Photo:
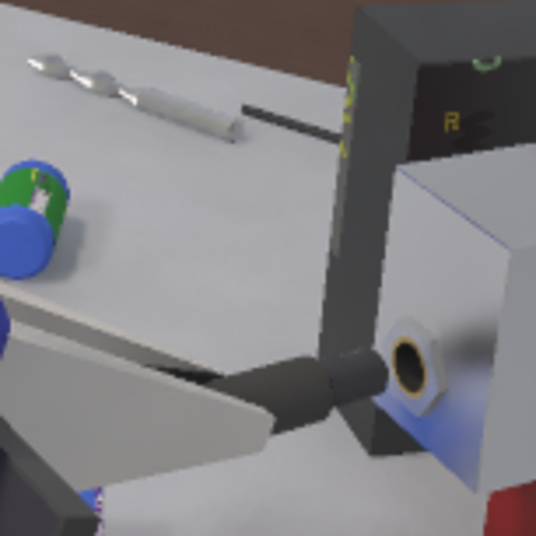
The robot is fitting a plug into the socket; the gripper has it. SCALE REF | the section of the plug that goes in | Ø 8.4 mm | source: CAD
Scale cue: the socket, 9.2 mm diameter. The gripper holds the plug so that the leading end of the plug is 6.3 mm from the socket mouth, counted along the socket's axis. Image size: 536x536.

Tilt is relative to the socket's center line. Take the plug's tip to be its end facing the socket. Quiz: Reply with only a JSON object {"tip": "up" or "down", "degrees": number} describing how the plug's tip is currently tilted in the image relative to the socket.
{"tip": "up", "degrees": 2}
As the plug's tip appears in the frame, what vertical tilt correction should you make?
Tip tilted down
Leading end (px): [378, 369]
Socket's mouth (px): [409, 367]
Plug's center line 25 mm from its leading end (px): [259, 403]
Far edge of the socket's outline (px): [395, 370]
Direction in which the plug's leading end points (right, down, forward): [0.85, -0.13, 0.51]
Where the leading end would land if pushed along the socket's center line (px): [408, 363]
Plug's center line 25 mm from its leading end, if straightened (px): [253, 397]
